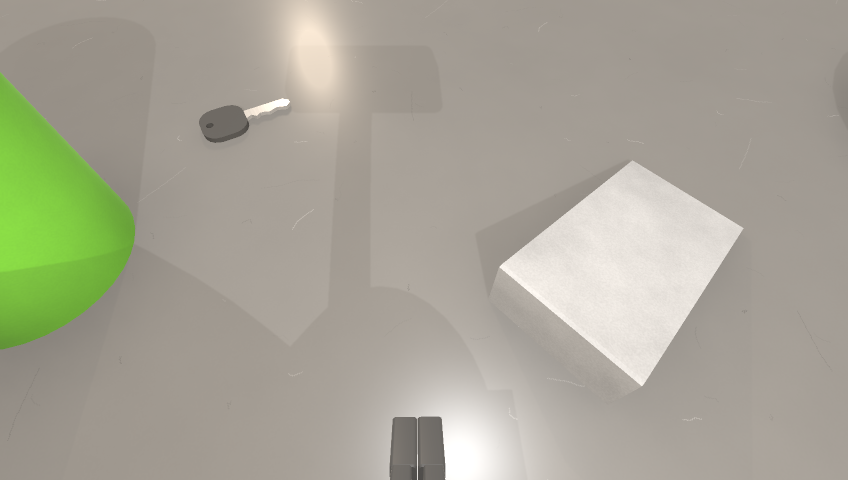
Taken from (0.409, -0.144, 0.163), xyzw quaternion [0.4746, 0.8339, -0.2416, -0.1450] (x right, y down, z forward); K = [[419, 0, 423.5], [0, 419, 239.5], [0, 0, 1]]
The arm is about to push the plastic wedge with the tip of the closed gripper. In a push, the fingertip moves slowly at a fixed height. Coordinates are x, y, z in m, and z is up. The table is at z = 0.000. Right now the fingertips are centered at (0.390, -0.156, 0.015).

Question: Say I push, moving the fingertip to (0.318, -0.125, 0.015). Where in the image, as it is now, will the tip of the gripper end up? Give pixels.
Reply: (580, 297)

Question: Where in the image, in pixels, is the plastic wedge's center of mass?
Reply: (610, 274)

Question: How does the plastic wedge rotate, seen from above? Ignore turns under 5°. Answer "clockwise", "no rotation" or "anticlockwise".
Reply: no rotation
